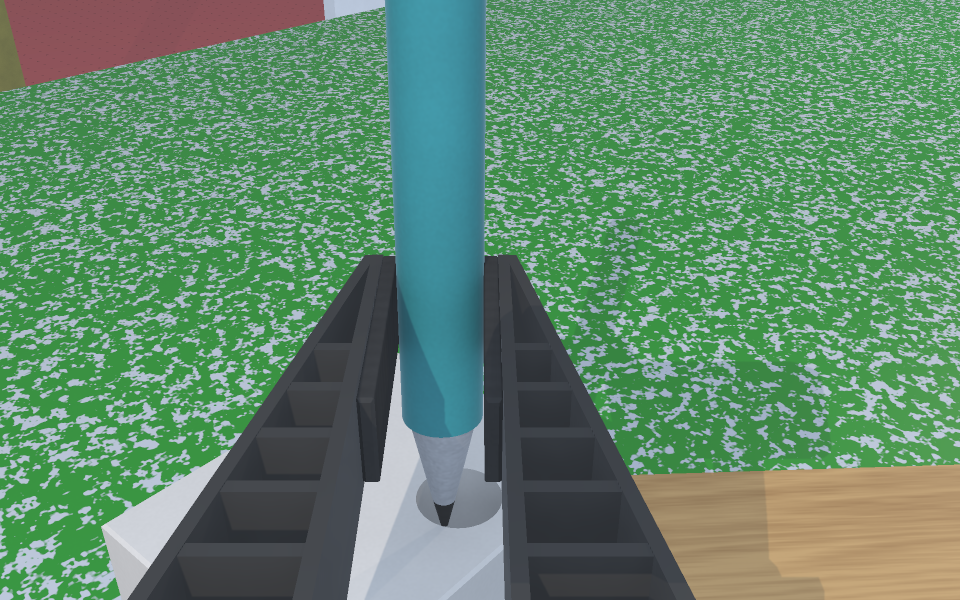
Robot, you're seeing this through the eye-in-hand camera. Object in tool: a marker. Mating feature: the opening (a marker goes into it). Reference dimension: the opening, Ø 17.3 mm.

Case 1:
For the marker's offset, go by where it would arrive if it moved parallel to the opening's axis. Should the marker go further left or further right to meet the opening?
right
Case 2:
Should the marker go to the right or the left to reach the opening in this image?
The right
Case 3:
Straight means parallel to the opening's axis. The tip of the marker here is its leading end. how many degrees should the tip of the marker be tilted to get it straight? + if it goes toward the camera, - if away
-3°
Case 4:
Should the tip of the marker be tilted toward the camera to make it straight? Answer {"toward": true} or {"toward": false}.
{"toward": false}
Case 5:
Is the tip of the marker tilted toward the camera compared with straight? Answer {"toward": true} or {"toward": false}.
{"toward": true}
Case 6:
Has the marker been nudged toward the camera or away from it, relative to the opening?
Toward it
